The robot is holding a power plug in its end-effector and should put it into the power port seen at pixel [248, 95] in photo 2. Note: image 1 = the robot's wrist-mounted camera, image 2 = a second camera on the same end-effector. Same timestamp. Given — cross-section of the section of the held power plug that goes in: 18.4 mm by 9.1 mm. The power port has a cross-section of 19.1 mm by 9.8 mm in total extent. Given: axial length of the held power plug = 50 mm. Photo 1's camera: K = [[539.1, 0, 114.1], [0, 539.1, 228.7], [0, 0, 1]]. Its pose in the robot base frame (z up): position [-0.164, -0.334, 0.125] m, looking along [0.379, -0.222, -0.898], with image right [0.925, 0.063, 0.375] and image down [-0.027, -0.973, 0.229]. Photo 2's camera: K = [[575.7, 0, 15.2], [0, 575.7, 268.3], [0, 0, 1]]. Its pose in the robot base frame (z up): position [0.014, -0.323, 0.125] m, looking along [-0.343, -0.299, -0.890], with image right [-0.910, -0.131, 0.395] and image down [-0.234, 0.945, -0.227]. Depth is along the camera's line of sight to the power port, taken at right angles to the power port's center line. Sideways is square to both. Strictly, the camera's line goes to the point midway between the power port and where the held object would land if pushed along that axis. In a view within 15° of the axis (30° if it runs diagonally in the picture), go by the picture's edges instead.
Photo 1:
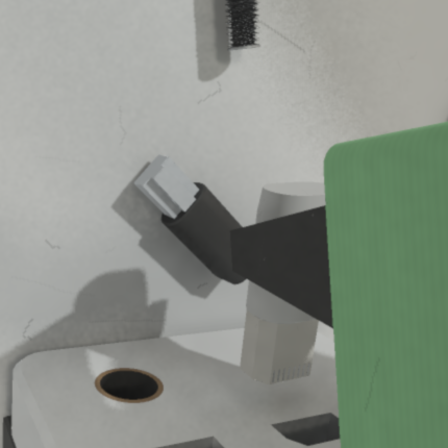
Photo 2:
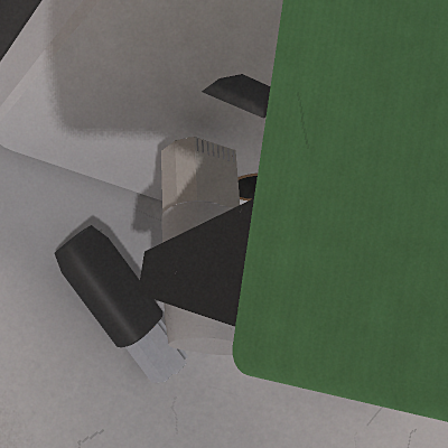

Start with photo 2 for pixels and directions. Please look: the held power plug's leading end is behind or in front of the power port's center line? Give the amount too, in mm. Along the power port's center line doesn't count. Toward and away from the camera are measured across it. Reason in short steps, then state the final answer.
Photo 2: tip at [202, 151], power port at [248, 95]
Photo 1: tip at [278, 371], power port at [315, 429]
Let g be the gap along the axis, d the offset away from photo 2's camera, and s the offset to the right in photo 2
s ≈ -10.1 mm
In photo 2 it looks 12.5 mm out along the axis: 0.82 g + 0.57 d + 0.02 s = 12.5
In photo 1 it looks -11.1 mm across the axis (right is positive): -1.0 d - 0.03 s = -11.1
Solving: g = 7.6 mm, d = 11.4 mm
Answer: behind, 11.4 mm
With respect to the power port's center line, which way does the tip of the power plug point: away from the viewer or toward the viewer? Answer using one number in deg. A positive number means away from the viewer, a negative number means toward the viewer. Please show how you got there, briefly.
Tip at [202, 151]
30 mm back along its center line: [208, 263]
If it were straight, that would be at [198, 264]
The difference has a component of 0.3 px toward the viewer
At about 1.42 px/mm, that's 0.3 / 1.42 = 0.2 mm
Its rear end leans asin(0.2 / 30) = 0° that way
Answer: 0
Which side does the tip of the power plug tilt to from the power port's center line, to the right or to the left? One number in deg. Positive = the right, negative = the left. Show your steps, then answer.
Tip at [202, 151]
30 mm back along its center line: [208, 263]
If it were straight, that would be at [198, 264]
The difference has a component of 10.7 px to the right
At about 4.5 px/mm, that's 10.7 / 4.5 = 2.4 mm
Its rear end leans asin(2.4 / 30) = 5° that way, so its tip points to the left
Answer: -5
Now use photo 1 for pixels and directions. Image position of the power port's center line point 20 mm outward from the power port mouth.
[327, 353]
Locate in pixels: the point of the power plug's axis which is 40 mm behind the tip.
[299, 226]
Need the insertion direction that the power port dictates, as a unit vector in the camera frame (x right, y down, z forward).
[-0.06, 0.97, 0.22]
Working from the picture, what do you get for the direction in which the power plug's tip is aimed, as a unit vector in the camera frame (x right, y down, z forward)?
[-0.03, 0.95, 0.29]
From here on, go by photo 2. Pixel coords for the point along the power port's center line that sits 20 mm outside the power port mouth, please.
[247, 172]
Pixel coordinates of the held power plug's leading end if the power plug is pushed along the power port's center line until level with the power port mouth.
[203, 124]
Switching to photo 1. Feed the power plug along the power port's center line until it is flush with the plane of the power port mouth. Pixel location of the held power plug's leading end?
[275, 397]
